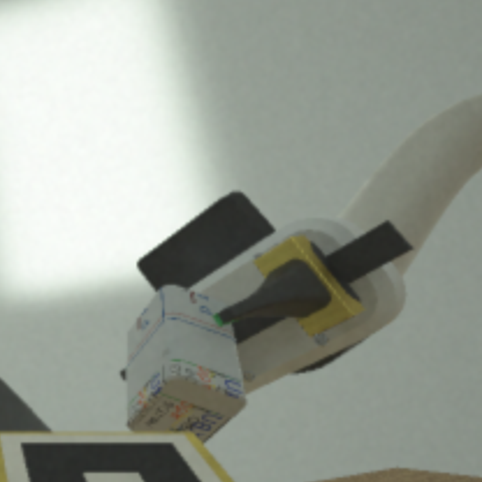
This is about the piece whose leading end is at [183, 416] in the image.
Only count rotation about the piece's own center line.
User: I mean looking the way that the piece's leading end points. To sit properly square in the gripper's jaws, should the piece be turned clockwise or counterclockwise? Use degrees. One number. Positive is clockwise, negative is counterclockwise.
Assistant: -18.7

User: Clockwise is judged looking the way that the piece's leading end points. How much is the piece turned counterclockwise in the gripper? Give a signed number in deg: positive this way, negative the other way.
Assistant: -18.7
